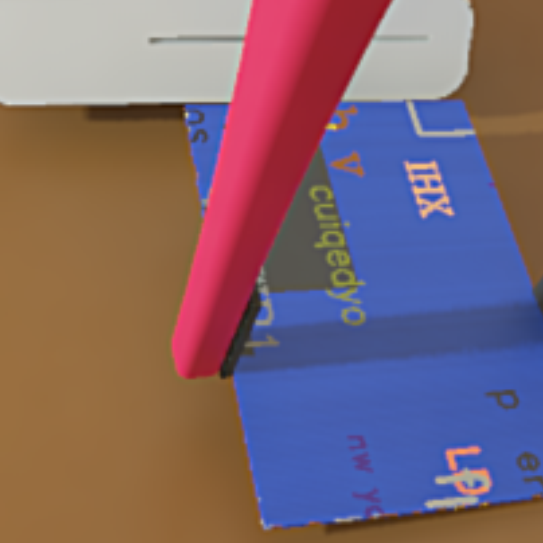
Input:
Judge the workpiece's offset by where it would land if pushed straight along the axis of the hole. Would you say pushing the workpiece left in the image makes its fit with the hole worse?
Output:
No
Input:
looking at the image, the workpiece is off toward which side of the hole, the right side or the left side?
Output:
the right side
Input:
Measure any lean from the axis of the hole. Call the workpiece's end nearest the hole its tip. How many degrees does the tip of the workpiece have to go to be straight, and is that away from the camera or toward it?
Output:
11°, away from the camera
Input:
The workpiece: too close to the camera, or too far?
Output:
Too far
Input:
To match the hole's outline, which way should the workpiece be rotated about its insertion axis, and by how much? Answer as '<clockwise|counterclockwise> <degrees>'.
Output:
counterclockwise 6
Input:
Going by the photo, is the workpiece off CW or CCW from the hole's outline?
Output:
It's off 6° CW.
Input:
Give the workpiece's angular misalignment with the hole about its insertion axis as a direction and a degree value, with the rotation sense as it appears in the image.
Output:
clockwise 6 deg
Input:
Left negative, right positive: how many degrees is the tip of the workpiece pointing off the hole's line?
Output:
-7°
